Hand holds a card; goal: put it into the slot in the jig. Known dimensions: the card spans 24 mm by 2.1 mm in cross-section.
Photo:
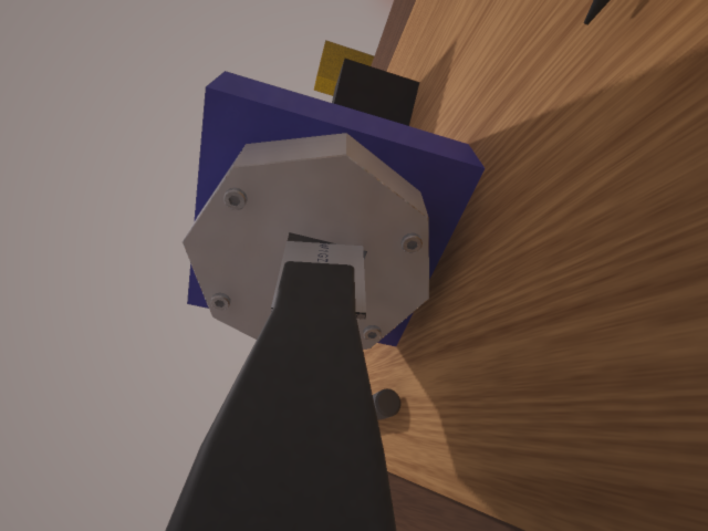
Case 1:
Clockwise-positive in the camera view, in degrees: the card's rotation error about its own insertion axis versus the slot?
-12°
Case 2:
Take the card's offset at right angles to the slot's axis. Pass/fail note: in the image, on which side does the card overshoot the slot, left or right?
Left
